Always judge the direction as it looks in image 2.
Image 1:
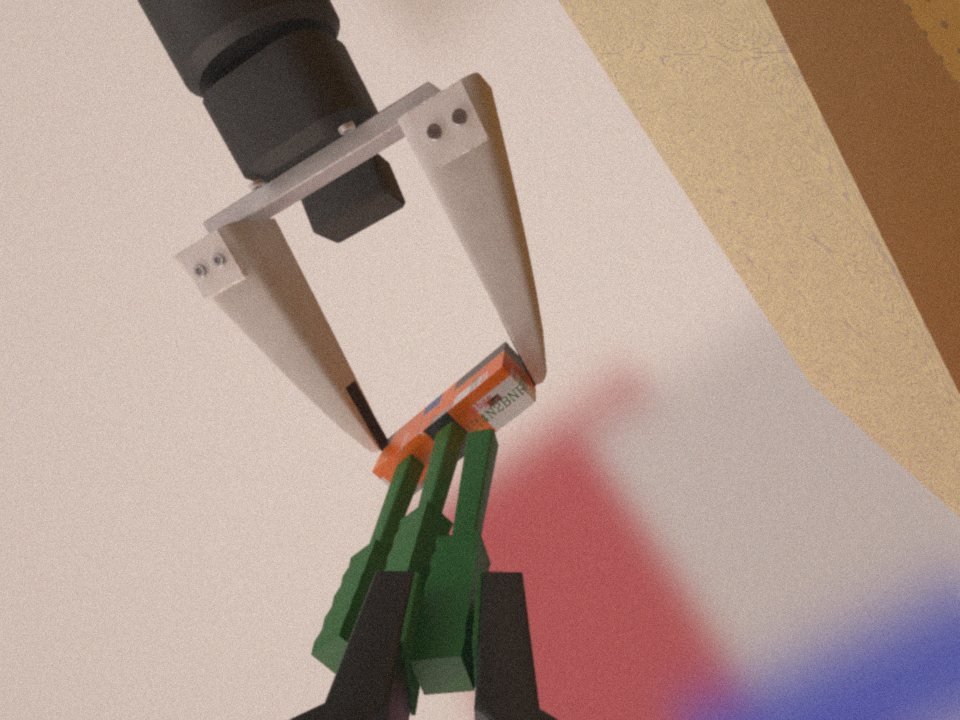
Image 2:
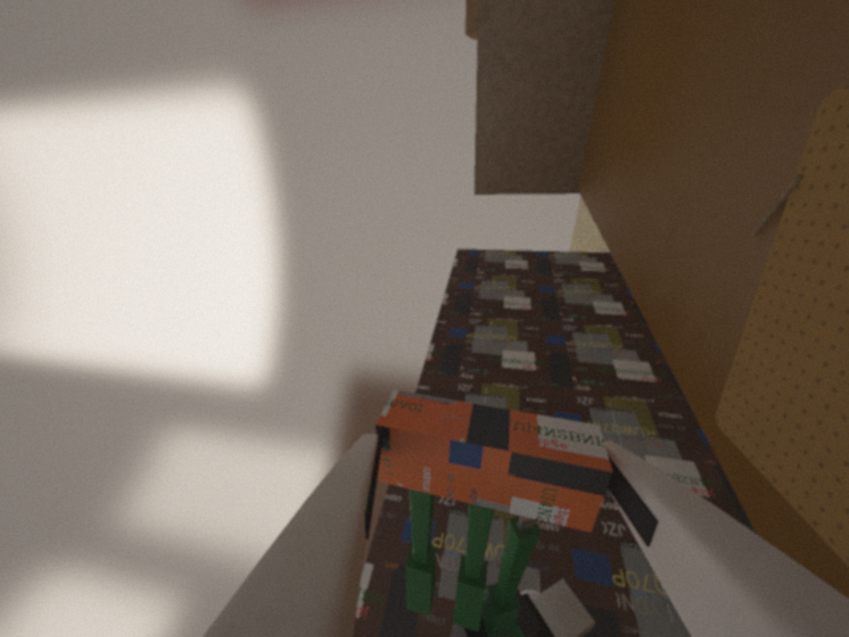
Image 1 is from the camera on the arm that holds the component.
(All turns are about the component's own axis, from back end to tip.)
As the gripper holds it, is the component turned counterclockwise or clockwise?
Clockwise
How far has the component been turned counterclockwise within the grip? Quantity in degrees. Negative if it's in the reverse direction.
-12
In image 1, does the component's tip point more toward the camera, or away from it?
Away
